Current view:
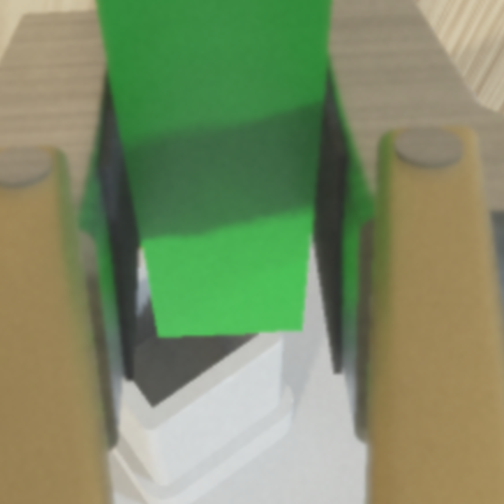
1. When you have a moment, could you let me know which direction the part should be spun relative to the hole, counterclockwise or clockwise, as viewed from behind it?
Counterclockwise

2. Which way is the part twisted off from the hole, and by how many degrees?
Clockwise, 34°

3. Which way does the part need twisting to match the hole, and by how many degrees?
Counterclockwise, 34°

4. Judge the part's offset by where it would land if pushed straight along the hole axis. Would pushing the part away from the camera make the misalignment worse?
No

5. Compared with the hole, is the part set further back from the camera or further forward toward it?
Further forward

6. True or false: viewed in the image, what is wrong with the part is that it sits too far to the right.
True

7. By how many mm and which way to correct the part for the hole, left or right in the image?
8 mm left

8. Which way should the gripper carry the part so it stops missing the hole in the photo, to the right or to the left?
It should carry it to the left.
